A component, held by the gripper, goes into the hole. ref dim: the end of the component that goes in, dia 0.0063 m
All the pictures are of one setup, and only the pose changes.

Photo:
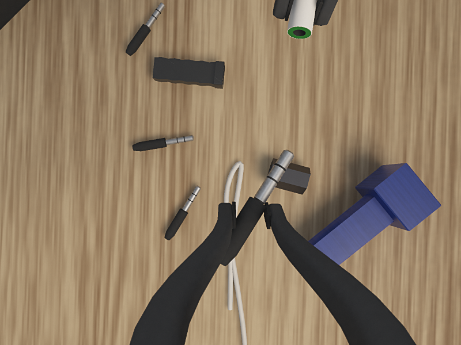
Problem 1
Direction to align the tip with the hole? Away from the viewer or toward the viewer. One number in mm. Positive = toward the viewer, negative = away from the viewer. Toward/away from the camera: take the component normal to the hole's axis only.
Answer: +1.1
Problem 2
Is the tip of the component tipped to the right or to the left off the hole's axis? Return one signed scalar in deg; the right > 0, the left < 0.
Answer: +23
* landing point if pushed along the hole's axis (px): (307, 34)

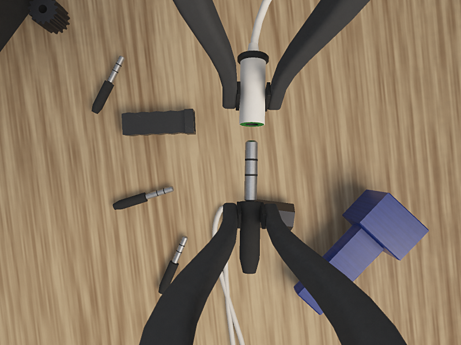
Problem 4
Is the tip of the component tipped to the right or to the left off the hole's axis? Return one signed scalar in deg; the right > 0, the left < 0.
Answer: 0
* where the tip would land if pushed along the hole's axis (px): (251, 124)

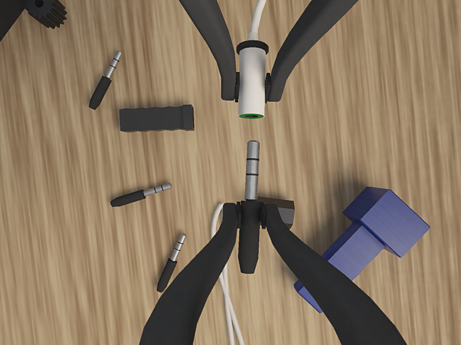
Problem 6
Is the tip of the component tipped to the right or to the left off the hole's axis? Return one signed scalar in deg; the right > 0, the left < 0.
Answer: +2
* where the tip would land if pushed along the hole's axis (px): (254, 118)

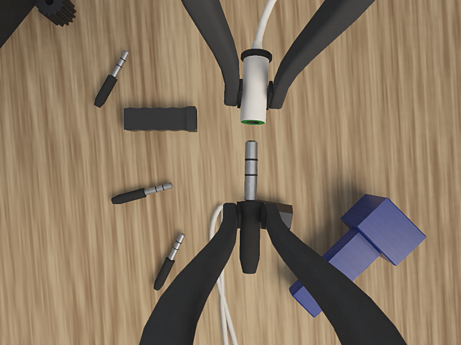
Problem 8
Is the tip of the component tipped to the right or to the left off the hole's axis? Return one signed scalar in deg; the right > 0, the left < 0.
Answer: -2
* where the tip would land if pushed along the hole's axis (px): (252, 122)

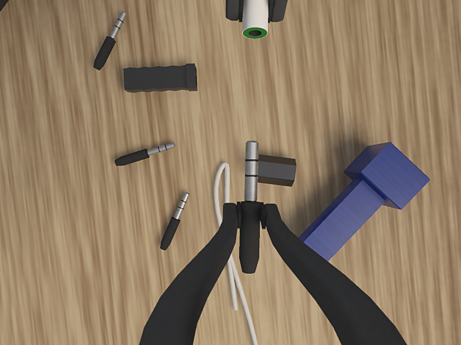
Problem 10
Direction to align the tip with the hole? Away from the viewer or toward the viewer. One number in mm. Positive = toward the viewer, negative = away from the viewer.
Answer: -1.7
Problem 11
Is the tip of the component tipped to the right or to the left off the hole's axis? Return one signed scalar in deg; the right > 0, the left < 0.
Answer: +1
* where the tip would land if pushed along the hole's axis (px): (254, 31)

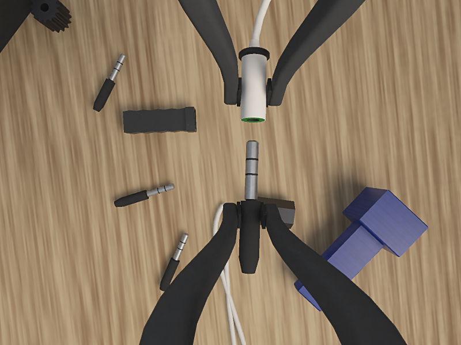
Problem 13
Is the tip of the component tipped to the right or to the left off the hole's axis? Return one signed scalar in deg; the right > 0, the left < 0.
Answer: +1
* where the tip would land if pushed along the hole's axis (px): (253, 120)

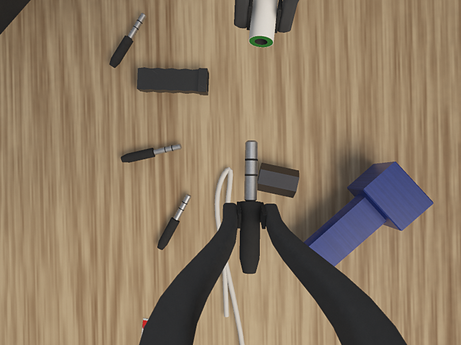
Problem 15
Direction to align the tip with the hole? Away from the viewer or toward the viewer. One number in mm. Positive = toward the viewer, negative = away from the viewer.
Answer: -1.0
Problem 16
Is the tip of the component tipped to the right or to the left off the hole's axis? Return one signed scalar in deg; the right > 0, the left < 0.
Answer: -5
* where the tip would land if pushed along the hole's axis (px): (262, 40)

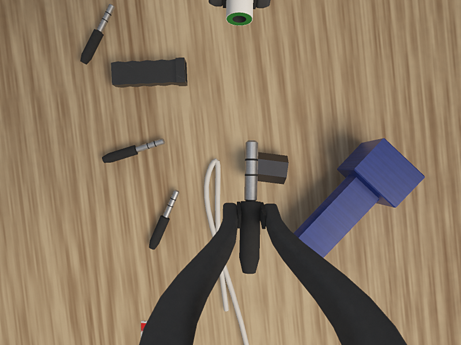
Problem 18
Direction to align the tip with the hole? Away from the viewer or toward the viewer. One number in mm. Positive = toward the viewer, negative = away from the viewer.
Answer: +9.4
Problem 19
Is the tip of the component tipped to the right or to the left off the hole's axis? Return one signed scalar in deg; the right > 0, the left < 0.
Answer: 0
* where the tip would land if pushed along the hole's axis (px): (254, 28)
